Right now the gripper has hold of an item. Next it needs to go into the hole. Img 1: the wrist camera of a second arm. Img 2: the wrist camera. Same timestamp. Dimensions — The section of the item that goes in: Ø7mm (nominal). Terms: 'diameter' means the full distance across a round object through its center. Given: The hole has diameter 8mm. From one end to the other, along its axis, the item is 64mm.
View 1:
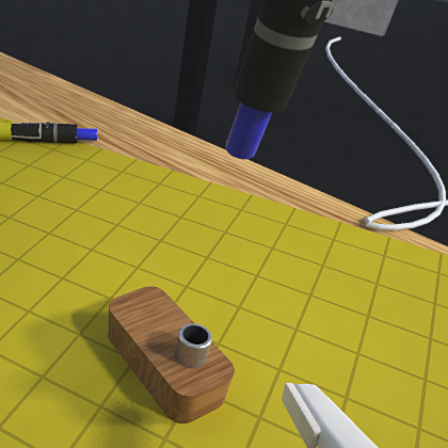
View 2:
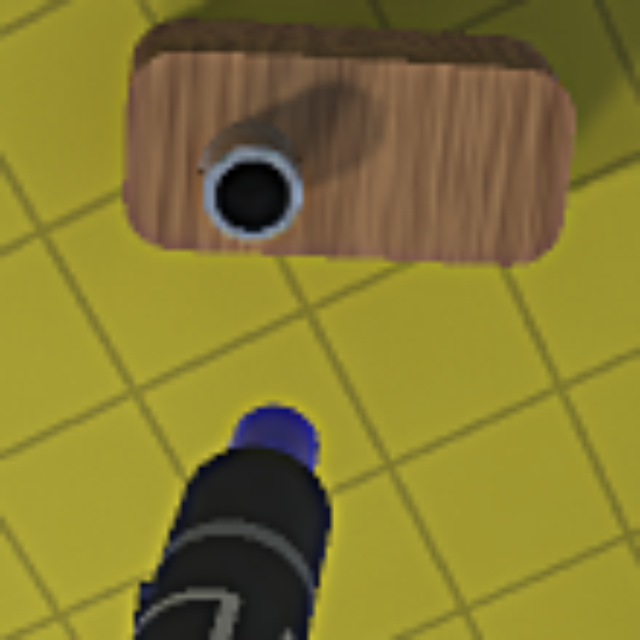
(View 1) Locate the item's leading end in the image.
[239, 150]
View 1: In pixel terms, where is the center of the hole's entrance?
[195, 334]
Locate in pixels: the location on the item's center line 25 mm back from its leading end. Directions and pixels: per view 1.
[284, 32]
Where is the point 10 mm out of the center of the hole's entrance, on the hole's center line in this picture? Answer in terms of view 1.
[200, 312]
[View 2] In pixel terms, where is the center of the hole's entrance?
[252, 195]
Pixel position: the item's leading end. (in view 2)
[276, 442]
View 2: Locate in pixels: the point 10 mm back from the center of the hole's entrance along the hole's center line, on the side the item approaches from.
[256, 226]
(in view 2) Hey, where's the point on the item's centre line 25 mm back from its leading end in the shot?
[233, 596]
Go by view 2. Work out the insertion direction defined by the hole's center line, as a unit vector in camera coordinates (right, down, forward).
[-0.01, -0.44, 0.90]
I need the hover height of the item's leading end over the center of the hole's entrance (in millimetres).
62.1 mm
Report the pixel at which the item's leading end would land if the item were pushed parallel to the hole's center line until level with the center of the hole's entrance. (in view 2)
[252, 195]
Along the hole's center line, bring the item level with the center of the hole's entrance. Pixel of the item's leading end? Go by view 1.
[195, 334]
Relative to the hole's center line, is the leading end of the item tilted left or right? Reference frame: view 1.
Left
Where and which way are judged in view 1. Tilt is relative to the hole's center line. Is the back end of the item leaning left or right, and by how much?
Right, 7°
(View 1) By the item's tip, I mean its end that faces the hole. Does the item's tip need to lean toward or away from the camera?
It needs to lean toward the camera.
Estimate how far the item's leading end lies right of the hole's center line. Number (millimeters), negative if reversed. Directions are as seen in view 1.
0.0
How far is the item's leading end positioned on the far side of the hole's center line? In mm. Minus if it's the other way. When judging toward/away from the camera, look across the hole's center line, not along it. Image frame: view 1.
-0.1
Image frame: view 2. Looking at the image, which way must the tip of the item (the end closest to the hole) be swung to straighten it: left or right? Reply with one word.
left
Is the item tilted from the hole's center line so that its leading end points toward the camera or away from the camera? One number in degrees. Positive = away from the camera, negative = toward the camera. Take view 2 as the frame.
1
